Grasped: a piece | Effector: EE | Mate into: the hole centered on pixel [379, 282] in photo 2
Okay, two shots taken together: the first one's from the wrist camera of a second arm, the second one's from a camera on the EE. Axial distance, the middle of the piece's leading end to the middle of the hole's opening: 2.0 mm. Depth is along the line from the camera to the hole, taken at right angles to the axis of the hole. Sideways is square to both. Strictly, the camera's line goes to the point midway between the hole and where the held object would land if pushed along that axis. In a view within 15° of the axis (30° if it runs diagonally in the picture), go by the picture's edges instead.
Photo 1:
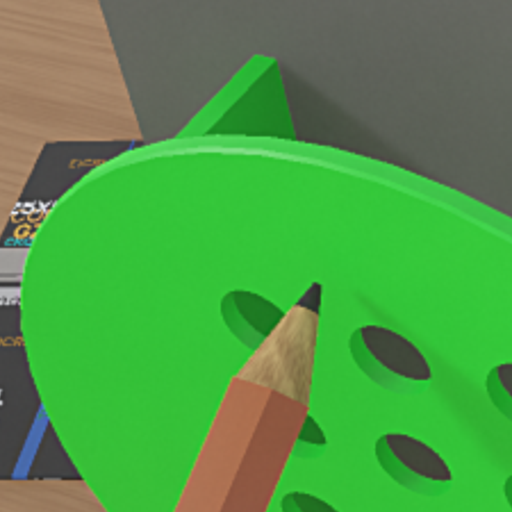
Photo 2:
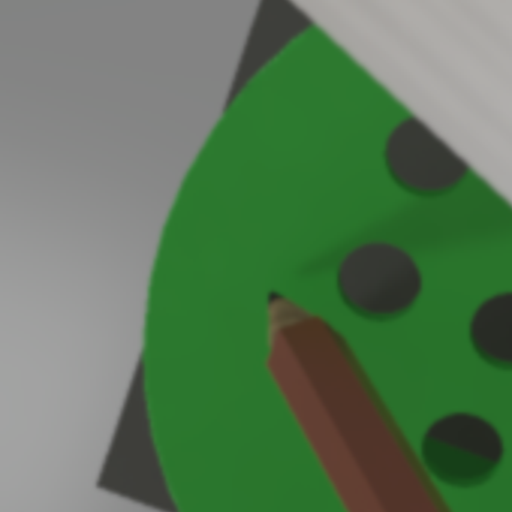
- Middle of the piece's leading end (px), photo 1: (317, 283)
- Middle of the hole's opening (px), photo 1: (390, 360)
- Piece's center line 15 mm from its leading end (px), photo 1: (260, 418)
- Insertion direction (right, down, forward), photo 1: [0.41, -0.66, 0.63]
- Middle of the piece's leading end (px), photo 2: (272, 294)
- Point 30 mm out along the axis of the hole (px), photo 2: (346, 385)
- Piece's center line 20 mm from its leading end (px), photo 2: (326, 387)
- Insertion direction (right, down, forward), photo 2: [0.13, -0.39, 0.91]
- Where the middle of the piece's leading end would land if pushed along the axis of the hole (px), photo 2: (275, 288)
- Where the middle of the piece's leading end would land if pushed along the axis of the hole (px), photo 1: (327, 271)
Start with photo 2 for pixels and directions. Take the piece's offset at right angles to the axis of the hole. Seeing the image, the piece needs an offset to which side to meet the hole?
The right
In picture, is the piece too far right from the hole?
No
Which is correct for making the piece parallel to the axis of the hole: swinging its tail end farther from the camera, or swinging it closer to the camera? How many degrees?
2 deg closer
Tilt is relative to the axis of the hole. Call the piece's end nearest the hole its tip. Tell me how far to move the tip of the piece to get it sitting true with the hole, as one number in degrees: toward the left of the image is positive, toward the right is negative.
-28°
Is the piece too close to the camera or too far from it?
Too far
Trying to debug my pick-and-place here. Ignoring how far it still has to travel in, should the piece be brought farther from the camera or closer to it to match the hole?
Closer
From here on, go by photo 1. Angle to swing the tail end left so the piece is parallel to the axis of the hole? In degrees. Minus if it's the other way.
15
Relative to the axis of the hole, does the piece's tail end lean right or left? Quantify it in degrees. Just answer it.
15 deg right
